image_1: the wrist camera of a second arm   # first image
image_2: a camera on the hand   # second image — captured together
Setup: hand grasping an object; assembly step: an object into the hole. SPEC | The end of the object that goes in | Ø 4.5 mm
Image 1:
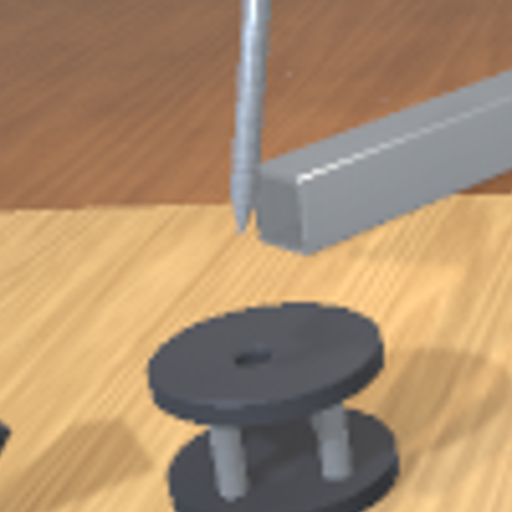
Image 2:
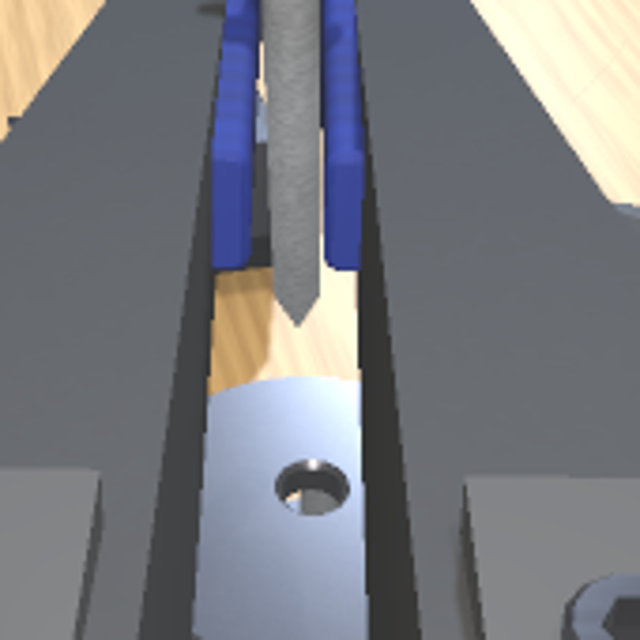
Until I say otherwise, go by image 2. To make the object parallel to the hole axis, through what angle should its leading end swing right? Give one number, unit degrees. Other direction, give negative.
-1

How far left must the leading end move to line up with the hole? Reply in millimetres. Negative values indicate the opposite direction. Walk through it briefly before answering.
Leading end at (297, 324), hole at (312, 487)
Gap along the axis ≈ 22.6 mm
Pushed straight in, it lands at (292, 482)
Its miss has a component of 19.7 px left
Scale that way ≈ 9.28 px/mm
Offset = 19.7 / 9.28 = 2.1 mm
Answer: -2.1

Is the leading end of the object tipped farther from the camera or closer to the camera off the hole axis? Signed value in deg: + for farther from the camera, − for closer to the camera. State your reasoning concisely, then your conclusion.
If it were straight, the object would be seen about 49° from end-on
It's seen about 28° from end-on
Its back end leans 49 - 28 = 21° closer to the camera, so its leading end points farther from the camera
Answer: 21
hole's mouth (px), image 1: (253, 356)
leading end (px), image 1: (241, 235)
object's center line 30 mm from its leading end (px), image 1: (253, 52)
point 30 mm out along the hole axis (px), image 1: (225, 190)
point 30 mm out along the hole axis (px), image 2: (321, 271)
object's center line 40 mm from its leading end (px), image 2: (292, 84)
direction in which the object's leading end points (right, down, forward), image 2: [0.01, 0.58, 0.81]
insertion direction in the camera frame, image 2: [-0.02, 0.83, 0.56]
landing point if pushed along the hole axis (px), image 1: (261, 359)
